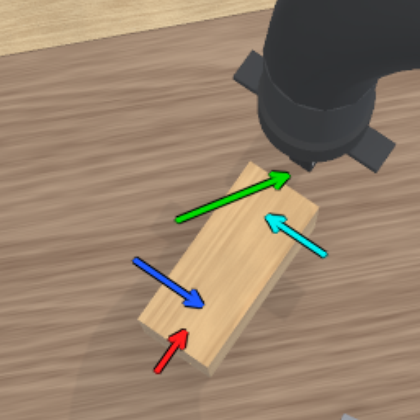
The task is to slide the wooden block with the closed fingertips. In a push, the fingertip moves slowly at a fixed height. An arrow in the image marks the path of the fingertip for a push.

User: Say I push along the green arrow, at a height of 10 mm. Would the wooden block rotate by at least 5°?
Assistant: Yes.
